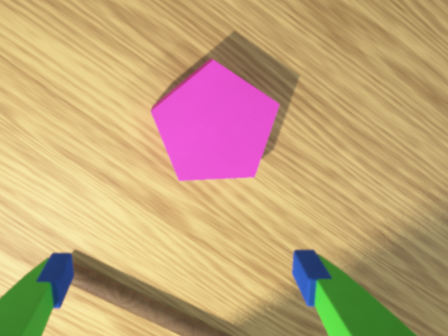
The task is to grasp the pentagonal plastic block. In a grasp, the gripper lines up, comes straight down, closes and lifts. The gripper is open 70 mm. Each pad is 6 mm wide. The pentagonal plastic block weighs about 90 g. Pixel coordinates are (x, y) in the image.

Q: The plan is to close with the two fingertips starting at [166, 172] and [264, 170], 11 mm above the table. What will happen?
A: It's held firmly, and lifts cleanly.
